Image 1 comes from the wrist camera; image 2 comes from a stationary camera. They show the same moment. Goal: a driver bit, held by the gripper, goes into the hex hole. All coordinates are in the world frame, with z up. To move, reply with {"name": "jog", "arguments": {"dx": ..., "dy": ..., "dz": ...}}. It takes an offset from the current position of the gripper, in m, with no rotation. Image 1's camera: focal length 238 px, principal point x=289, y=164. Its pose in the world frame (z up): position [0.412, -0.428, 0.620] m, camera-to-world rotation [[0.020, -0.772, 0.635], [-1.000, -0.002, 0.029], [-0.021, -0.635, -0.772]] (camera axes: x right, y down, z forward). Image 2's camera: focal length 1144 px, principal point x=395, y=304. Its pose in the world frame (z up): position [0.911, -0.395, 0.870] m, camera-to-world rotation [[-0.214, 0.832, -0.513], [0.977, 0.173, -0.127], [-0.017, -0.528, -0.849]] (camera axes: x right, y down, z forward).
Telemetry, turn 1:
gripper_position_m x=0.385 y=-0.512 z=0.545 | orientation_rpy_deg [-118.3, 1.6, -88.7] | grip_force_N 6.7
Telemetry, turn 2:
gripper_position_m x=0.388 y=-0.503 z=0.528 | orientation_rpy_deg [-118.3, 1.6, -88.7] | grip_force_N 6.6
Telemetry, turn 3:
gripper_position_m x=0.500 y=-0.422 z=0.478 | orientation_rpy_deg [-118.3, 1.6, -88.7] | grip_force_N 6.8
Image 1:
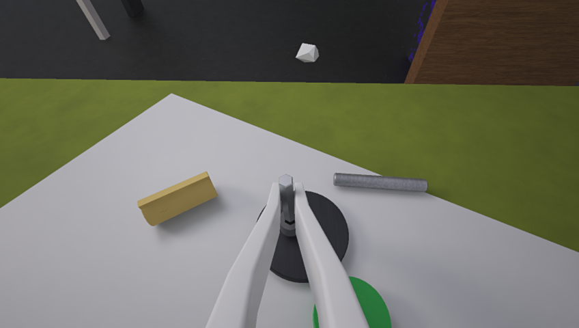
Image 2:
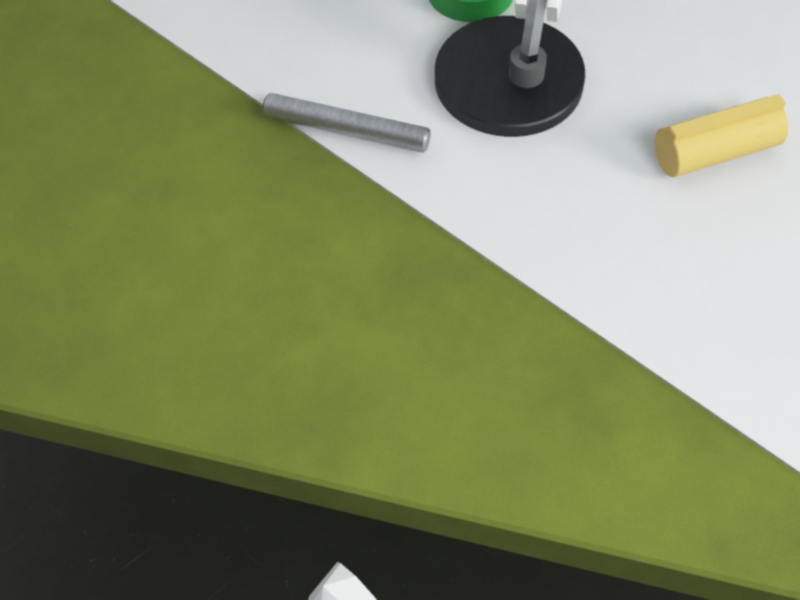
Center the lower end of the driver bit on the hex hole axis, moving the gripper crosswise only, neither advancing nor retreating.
{"name": "jog", "arguments": {"dx": 0.000, "dy": 0.000, "dz": 0.000}}
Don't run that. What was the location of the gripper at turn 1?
x=0.385 y=-0.512 z=0.545
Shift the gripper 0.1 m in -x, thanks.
{"name": "jog", "arguments": {"dx": -0.100, "dy": 0.000, "dz": 0.000}}
